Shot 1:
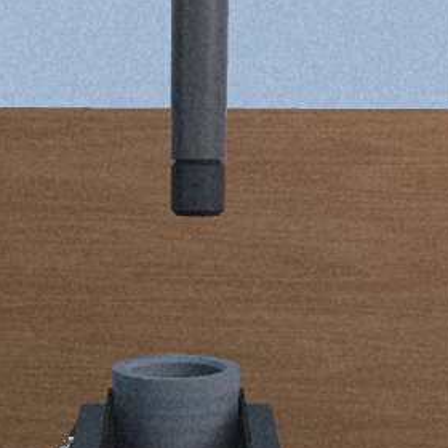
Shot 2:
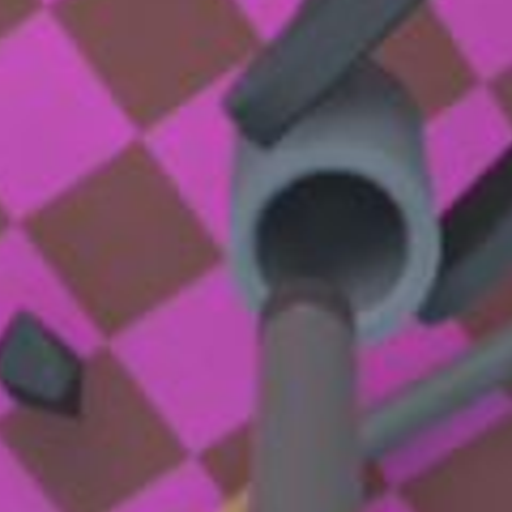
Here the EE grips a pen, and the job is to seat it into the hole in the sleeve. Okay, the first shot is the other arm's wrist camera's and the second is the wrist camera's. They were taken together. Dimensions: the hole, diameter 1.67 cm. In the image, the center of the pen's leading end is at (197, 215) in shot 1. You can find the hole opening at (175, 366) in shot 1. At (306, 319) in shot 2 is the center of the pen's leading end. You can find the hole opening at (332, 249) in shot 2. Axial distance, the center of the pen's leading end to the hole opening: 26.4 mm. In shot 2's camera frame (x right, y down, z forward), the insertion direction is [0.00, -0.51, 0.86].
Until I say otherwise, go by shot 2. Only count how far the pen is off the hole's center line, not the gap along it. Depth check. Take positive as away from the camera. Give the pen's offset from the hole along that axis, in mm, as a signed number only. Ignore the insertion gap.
-2.6
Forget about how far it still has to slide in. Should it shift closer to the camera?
No
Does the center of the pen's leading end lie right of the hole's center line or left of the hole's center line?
Left
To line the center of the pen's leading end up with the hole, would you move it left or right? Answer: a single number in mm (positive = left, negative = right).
-2.8
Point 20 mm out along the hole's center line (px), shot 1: (175, 253)
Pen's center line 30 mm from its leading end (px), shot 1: (199, 27)
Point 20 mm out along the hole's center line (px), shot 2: (334, 319)
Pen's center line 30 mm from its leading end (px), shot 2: (306, 450)
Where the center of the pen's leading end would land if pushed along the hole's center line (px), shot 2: (305, 226)
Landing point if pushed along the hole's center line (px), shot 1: (196, 366)
